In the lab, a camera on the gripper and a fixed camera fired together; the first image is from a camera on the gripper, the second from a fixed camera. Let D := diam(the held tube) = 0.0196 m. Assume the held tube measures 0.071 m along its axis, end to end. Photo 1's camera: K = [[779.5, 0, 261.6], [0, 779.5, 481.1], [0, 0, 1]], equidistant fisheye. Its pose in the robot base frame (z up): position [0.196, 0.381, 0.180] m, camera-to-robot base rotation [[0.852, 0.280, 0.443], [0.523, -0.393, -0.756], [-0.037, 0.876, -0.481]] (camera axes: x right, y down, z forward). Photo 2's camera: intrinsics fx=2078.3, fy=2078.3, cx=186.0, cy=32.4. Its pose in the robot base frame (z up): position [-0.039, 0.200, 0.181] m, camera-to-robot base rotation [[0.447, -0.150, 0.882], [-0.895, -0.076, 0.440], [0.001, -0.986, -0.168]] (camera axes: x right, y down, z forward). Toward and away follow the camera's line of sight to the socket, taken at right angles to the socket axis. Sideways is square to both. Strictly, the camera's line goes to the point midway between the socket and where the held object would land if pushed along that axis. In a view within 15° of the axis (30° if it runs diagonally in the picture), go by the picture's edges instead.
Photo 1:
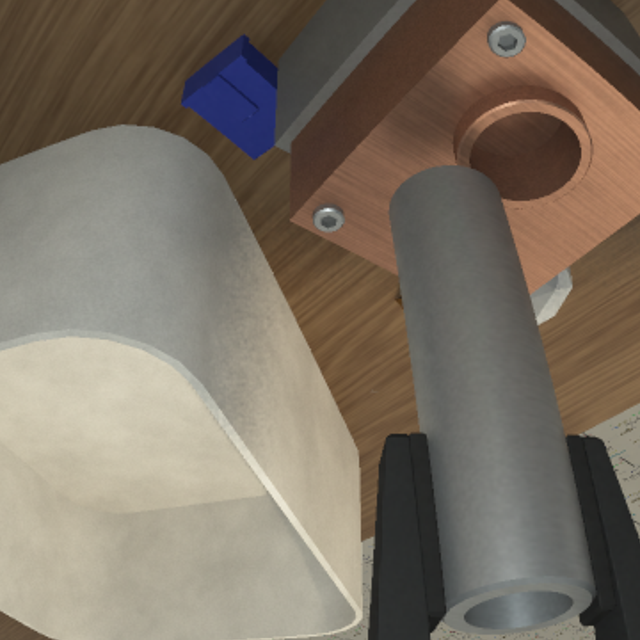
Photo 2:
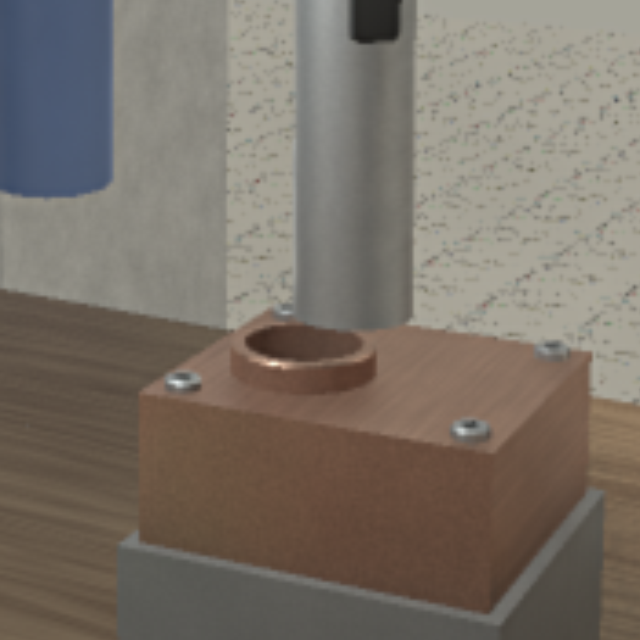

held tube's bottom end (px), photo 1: (445, 209)
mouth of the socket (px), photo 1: (526, 158)
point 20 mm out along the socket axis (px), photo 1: (549, 234)
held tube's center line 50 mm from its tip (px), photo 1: (496, 463)
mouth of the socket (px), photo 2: (303, 342)
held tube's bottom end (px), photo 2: (353, 314)
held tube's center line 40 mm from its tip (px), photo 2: (354, 72)
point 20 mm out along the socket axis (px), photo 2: (305, 228)
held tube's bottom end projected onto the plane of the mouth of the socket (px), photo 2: (352, 369)
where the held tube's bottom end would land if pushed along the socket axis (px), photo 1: (439, 175)

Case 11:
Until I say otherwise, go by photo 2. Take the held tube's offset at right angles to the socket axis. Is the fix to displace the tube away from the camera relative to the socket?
Yes

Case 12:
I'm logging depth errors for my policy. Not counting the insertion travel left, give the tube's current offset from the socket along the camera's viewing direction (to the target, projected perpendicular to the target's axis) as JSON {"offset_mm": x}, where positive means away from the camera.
{"offset_mm": -13.8}

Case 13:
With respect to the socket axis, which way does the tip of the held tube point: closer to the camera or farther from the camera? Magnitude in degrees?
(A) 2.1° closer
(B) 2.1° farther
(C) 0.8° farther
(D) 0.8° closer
A

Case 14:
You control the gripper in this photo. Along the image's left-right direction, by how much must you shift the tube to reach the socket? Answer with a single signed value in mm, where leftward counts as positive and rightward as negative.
+8.1 mm

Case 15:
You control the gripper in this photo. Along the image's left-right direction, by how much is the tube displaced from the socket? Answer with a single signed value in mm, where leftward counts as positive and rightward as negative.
-8.1 mm

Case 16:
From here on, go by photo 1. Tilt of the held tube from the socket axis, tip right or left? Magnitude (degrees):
left, 2.0°

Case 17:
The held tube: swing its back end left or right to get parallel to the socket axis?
left
